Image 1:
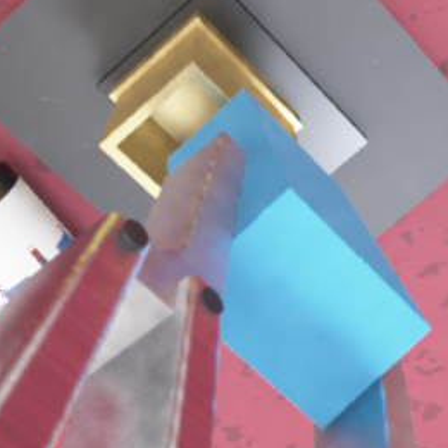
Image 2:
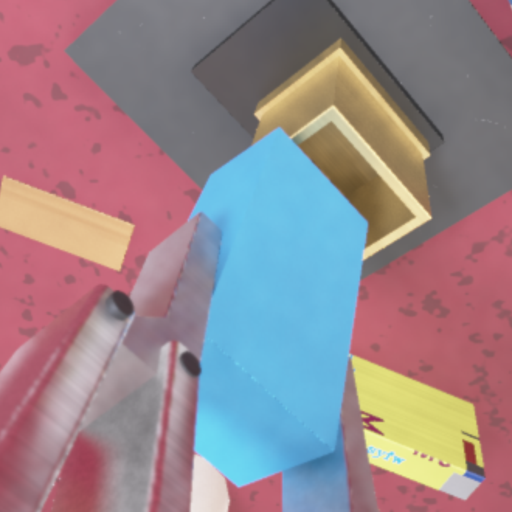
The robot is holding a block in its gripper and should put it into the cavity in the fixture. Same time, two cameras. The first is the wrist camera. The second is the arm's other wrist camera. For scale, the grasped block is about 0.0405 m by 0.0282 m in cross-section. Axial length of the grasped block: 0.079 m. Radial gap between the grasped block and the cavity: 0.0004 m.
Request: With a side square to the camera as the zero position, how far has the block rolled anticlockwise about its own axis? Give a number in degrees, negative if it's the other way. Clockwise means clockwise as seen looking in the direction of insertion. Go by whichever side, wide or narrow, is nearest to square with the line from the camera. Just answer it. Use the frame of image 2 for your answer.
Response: -34

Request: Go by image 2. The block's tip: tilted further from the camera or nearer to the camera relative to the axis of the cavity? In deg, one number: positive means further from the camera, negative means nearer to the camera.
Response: -5

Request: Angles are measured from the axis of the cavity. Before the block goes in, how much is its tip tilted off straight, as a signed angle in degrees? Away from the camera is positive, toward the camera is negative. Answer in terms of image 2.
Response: -5°

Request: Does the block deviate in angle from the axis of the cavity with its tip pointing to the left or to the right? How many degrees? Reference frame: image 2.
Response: right, 4 deg

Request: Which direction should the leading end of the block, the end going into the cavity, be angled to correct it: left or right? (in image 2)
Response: left

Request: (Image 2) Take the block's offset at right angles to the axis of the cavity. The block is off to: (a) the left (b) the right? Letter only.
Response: a
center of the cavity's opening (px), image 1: (204, 162)
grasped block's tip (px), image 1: (255, 172)
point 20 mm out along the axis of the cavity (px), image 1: (202, 193)
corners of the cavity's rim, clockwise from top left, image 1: (114, 146), (191, 78), (291, 178), (217, 241)
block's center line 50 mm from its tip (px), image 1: (282, 247)
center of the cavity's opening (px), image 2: (337, 195)
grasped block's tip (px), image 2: (289, 198)
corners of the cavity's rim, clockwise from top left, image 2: (257, 174), (331, 120), (416, 217), (342, 263)
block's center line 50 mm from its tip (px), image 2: (251, 317)
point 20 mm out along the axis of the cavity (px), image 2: (334, 231)
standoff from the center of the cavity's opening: 5 mm
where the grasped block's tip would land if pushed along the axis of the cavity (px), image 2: (291, 189)
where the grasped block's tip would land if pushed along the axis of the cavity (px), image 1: (255, 164)

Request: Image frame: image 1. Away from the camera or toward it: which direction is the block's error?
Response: Away from the camera.

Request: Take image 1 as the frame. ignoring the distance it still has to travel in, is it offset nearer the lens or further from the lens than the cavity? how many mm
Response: further from the lens, 1 mm
